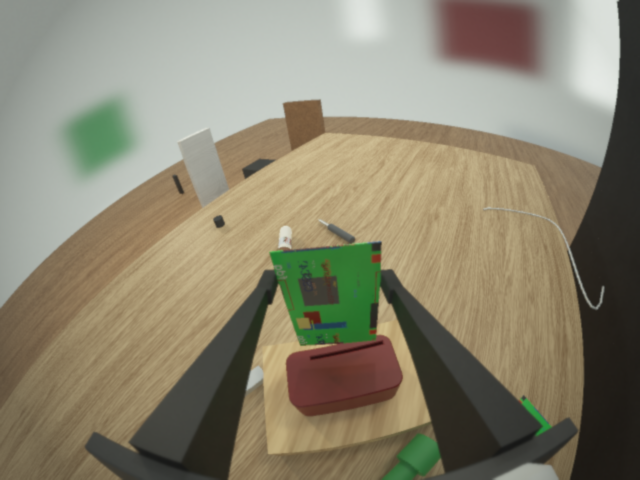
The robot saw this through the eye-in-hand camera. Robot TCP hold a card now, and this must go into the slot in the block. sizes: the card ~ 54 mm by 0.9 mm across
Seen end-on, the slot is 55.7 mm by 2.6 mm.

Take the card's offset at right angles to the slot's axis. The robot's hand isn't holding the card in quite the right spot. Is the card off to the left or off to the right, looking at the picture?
It's off to the left.

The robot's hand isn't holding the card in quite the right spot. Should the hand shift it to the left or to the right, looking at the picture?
It should shift it to the right.

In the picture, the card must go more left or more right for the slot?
More right

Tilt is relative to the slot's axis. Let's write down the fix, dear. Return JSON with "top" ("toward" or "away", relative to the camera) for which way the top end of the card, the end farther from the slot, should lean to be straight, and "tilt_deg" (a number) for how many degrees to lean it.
{"top": "toward", "tilt_deg": 3.8}

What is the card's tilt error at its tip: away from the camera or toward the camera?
The tip is off by 3.8° toward the camera.

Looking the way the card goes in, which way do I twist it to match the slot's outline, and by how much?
Counterclockwise, 8.4°

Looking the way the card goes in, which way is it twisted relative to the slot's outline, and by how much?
Clockwise, 8.4°

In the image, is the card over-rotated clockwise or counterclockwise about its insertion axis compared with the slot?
clockwise
